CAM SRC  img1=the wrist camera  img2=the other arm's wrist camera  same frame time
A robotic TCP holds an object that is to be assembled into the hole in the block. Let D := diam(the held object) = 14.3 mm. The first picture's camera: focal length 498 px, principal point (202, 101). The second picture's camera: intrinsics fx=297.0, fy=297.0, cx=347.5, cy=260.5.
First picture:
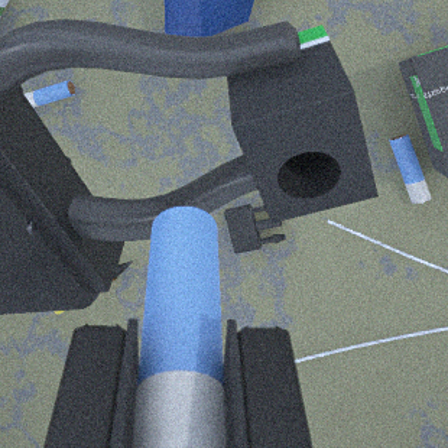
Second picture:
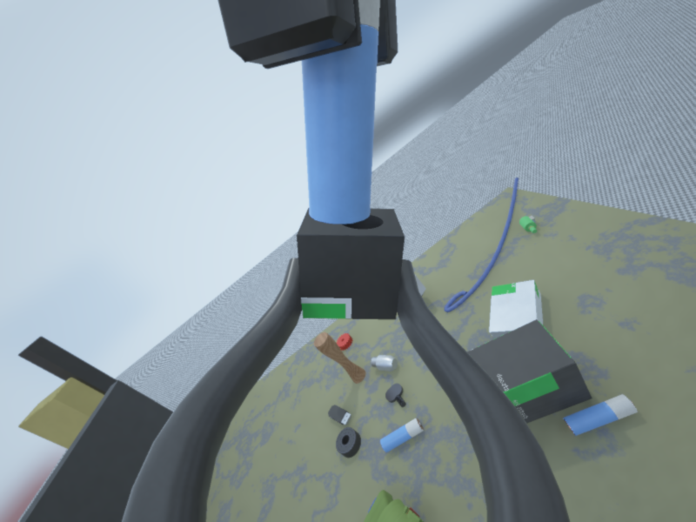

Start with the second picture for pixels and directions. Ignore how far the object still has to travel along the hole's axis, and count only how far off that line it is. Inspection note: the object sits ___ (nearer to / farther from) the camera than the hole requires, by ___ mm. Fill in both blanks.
Nearer to, 28.9 mm
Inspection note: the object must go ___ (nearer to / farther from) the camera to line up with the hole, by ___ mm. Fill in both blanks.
Farther from, 28.9 mm
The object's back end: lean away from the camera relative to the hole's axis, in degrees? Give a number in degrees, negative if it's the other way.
0
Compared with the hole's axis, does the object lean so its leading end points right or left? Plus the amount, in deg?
0 degrees
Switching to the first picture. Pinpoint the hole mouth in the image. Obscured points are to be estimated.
(308, 175)
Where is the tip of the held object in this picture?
(184, 227)
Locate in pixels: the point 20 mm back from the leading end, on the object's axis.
(182, 310)
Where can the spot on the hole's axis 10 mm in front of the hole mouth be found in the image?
(317, 207)
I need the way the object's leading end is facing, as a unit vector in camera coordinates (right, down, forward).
[-0.01, -0.56, 0.83]
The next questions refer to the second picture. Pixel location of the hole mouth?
(361, 221)
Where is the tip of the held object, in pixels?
(339, 214)
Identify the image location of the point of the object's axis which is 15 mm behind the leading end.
(339, 147)
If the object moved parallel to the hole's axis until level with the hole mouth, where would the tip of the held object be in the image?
(339, 259)
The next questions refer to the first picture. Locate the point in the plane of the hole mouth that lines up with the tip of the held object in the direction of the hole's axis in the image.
(185, 189)
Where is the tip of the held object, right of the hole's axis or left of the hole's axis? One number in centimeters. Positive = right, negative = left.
-2.95
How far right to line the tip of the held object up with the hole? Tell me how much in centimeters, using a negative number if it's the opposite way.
2.95
